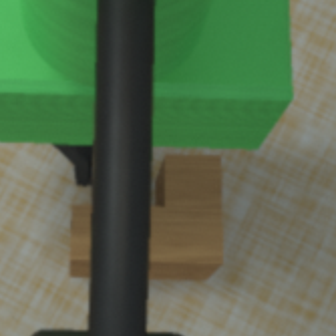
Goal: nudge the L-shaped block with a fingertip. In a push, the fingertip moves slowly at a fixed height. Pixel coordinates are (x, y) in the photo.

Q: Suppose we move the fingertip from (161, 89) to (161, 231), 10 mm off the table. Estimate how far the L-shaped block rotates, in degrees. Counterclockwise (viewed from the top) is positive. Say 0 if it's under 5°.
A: -9
